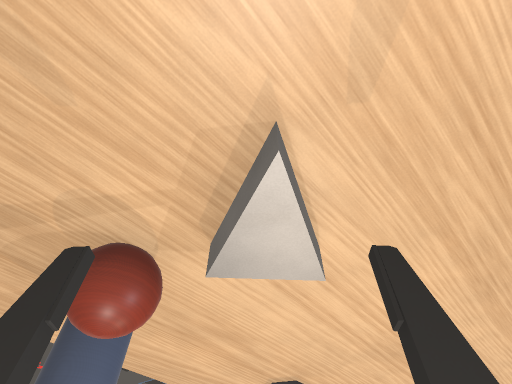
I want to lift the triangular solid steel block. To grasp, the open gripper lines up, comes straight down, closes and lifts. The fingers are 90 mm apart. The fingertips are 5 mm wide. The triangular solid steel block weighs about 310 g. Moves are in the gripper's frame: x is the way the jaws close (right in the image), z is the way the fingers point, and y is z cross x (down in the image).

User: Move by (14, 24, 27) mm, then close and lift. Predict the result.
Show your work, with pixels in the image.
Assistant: Open fingertips: (168, 236) and (372, 235)
Their height above the table: 13 mm
Way in: clear.
The fingers overlap it by 7 mm from their tips.
Width at the pads: 40 mm
Once gripped, the pads press on it about 20° from head-on.
Weight: about 310 g
Center of mass: (268, 228), 2 mm horizontally from the middle of where it's gripped
The pads can hold that.
Answer: It's held firmly, and lifts cleanly.
